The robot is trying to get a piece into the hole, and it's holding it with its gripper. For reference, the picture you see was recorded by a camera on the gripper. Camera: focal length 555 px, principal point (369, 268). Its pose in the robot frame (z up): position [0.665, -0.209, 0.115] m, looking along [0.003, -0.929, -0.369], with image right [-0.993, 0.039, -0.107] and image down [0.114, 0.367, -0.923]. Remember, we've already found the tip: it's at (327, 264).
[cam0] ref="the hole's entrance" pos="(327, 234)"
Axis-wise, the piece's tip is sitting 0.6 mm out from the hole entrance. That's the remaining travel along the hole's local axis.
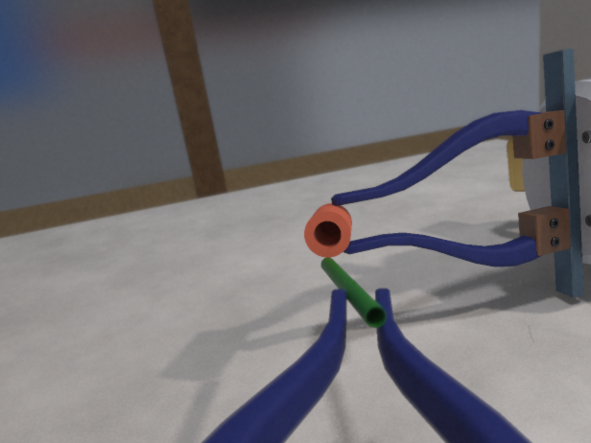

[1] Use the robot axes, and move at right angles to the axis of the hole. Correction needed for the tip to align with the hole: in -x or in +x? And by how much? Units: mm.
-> -x, 1 mm

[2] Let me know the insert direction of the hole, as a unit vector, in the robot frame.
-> [0.00, -0.98, -0.18]

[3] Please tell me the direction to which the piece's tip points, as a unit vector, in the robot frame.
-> [0.19, -0.96, -0.19]

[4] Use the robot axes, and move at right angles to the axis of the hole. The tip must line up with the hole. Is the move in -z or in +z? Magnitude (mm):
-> +z, 10 mm

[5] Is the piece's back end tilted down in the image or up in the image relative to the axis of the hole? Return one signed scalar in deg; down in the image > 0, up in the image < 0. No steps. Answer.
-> -2

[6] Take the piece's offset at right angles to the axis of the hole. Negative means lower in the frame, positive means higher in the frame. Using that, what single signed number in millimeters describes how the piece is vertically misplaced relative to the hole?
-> -10 mm

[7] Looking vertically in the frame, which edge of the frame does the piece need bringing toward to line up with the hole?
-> The top edge
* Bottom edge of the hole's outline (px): (327, 248)
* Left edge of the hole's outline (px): (313, 234)
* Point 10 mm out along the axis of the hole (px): (325, 238)
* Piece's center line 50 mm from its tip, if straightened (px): (316, 303)
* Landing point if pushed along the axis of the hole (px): (327, 263)
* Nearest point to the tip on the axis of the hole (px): (327, 234)
